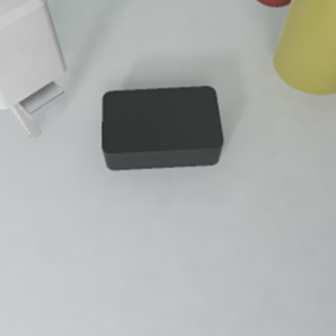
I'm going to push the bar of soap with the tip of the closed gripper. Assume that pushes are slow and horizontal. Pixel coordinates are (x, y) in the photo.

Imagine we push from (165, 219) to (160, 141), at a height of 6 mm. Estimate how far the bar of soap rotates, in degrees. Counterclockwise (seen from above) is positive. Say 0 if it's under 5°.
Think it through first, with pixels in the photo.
In the photo, it goes mostly up.
The center of mass is at (161, 127). Projected to the push's height, it's at (161, 133).
The push's line passes through the center of mass.
Pushing up, through the center of mass, slides it with almost no turn.
Answer: 0
